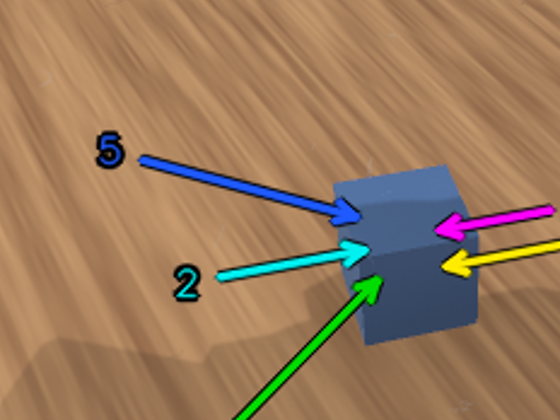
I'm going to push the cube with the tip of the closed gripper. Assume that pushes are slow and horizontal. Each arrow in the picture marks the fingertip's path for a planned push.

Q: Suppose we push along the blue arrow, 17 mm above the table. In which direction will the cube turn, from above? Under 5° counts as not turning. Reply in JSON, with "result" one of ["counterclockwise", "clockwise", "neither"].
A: {"result": "clockwise"}
